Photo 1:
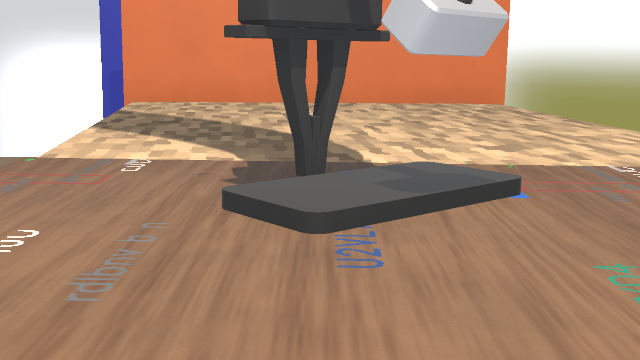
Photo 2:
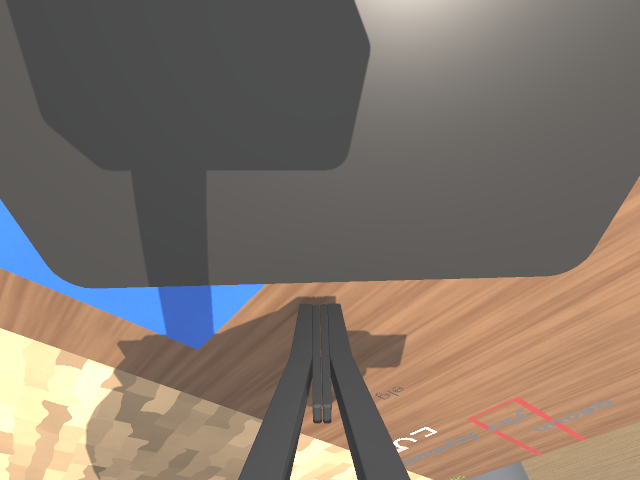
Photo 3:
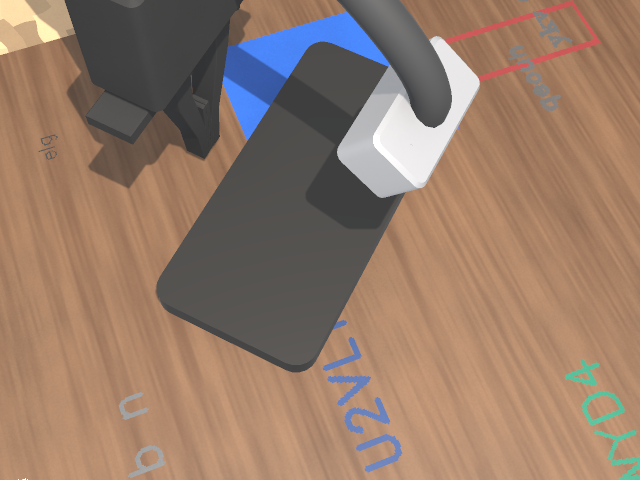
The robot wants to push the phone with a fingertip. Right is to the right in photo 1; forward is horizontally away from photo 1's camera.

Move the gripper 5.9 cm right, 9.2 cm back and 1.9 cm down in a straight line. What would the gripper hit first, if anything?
The phone
